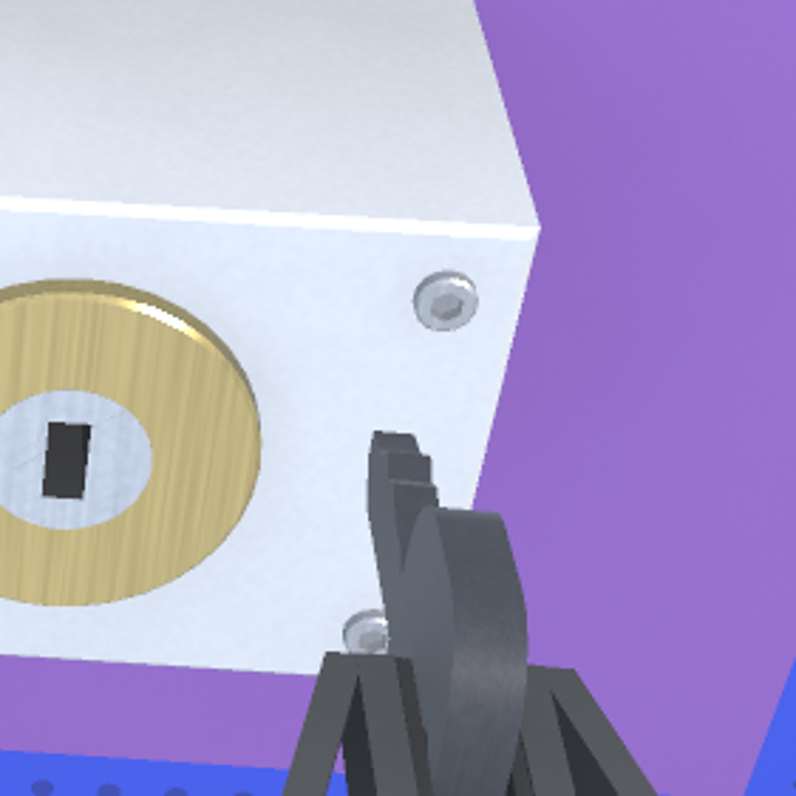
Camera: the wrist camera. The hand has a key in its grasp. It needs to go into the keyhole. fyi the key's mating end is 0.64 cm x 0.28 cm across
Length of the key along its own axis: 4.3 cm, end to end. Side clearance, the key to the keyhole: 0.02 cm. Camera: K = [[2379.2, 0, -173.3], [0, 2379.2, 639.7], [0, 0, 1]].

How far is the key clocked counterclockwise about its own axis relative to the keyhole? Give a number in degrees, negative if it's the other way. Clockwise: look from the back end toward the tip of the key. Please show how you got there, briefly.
Across its tip, its midline runs from (370, 443) to (411, 447)
Matched to the keyhole, that would run from (370, 443) to (411, 446)
So it's rolled about 1° clockwise
=> -1
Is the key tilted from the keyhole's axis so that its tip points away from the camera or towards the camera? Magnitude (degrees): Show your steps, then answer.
Tip at (391, 445)
30 mm back along its center line: (437, 679)
If it were straight, that would be at (444, 744)
The difference has a component of 61.4 px towards the camera
At about 12.88 px/mm, that's 61.4 / 12.88 = 4.8 mm
Its back end leans asin(4.8 / 30) = 9° that way, so its tip points away from the camera
=> away, 9°
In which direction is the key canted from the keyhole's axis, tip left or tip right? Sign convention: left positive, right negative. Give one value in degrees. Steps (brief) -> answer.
Tip at (391, 445)
30 mm back along its center line: (437, 679)
If it were straight, that would be at (444, 744)
The difference has a component of 5.2 px left
At about 17.85 px/mm, that's 5.2 / 17.85 = 0.3 mm
Its back end leans asin(0.3 / 30) = 1° that way, so its tip points right
=> -1
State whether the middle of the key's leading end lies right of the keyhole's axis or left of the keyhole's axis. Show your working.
Tip at (391, 445), keyhole at (66, 460)
Gap along the axis ≈ 7.5 mm
Pushed straight in, it lands at (380, 383)
Its miss has a component of 319.4 px right
Scale that way ≈ 14.19 px/mm
Offset = 319.4 / 14.19 = 22.5 mm
=> right
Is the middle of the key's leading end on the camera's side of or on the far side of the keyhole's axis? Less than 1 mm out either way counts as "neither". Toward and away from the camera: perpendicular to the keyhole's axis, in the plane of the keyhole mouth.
camera's side
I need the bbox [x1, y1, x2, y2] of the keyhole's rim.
[41, 421, 91, 499]
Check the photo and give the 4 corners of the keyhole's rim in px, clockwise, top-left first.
(48, 421), (91, 424), (83, 499), (41, 496)
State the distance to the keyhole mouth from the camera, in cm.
17.5 cm
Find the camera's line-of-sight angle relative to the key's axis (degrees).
27°
